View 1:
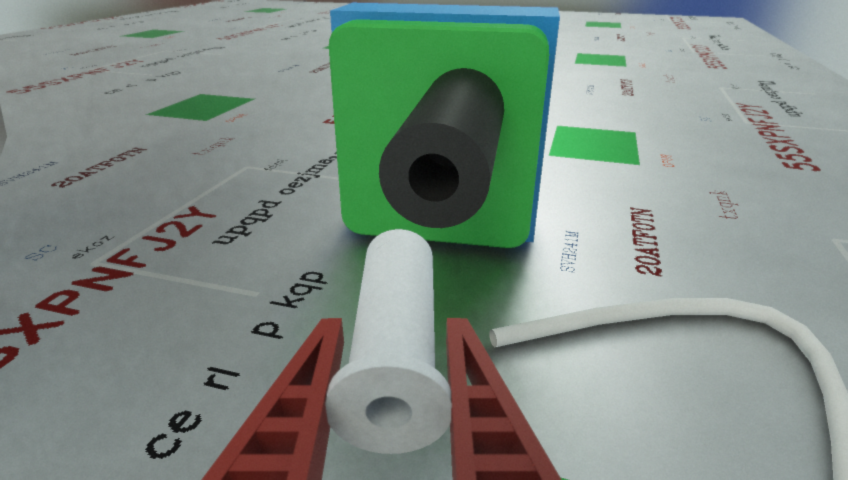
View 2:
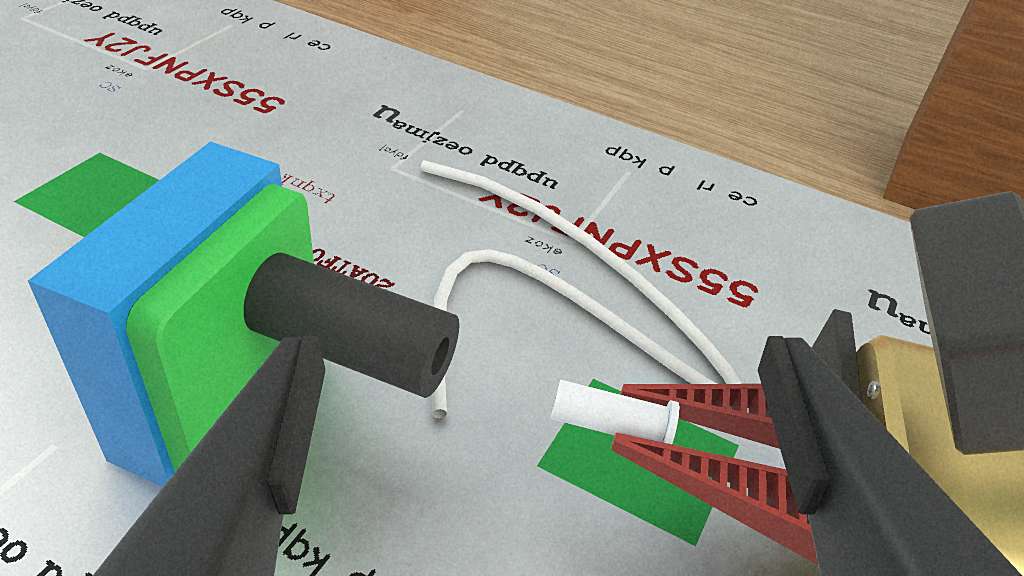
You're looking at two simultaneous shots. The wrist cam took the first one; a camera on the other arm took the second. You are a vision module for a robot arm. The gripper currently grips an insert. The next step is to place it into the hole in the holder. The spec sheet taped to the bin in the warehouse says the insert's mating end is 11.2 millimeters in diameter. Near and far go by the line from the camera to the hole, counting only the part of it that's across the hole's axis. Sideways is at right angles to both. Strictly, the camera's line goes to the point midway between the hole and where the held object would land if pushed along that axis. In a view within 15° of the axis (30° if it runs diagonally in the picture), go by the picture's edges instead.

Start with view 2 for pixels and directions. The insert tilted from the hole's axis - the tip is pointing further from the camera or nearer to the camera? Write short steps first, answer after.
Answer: If it were straight, the insert would be seen about 82° from end-on
It's seen about 91° from end-on
Its rear end leans 91 - 82 = 9° further from the camera, so its tip points nearer to the camera
=> Nearer
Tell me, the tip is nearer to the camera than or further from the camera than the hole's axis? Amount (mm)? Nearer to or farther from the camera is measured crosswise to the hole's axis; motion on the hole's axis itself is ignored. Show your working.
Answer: View 2: tip at [555, 399], hole at [440, 356]
View 1: tip at [399, 257], hole at [433, 178]
Let g be the gap along the axis, d the offset away from view 2's camera, and s the offset downward in view 2
s ≈ 0.0 mm
In view 2 it looks 34.3 mm out along the axis: 0.96 g + 0.28 d = 34.3
In view 1 it looks 0.2 mm across the axis (right is positive): 0.87 d - 0.49 s = 0.2
Solving: g = 35.7 mm, d = 0.2 mm
=> 0.2 mm further
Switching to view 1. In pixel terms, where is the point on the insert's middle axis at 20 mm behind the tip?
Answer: [393, 337]
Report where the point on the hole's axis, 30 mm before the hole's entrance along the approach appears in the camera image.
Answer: [405, 241]
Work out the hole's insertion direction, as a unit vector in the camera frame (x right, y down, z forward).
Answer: [0.18, -0.47, 0.86]
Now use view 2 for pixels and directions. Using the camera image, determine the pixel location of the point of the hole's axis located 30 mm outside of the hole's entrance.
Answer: [536, 392]
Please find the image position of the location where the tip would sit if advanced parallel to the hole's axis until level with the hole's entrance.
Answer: [440, 356]
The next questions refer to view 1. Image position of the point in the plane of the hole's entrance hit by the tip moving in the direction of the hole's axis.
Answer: [434, 178]
